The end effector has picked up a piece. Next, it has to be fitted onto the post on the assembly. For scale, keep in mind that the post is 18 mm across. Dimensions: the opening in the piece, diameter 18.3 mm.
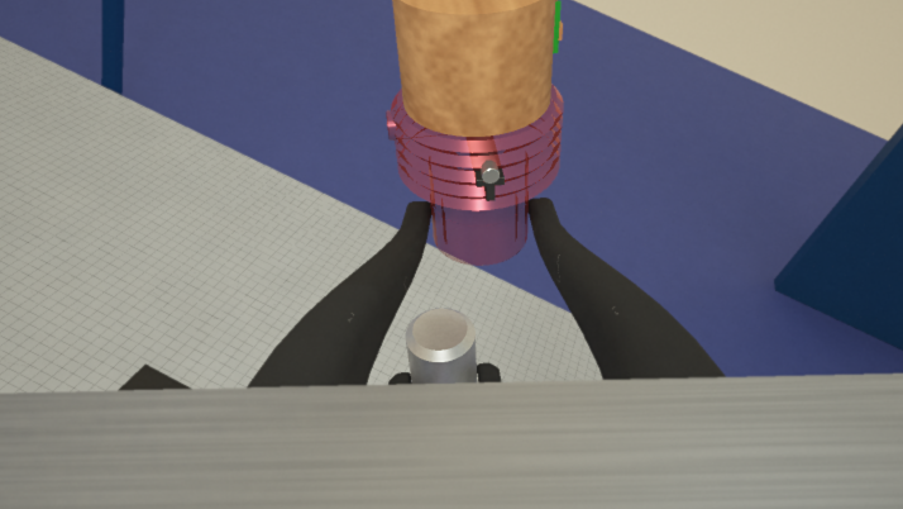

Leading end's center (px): x=480, y=233
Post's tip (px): x=439, y=328
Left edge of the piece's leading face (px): x=433, y=236
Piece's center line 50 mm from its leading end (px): x=475, y=46
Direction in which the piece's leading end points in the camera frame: [0.04, 0.77, 0.64]
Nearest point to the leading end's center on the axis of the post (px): x=434, y=269
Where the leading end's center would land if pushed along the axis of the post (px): x=482, y=292

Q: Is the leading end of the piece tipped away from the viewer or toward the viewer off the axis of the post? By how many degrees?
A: 0.0°

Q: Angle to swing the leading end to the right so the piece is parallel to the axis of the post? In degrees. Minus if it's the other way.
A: 0.0

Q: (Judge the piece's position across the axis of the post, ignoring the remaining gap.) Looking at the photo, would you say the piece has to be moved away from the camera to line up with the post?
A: No

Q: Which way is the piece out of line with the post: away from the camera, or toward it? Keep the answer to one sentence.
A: It is out of line away from the camera.
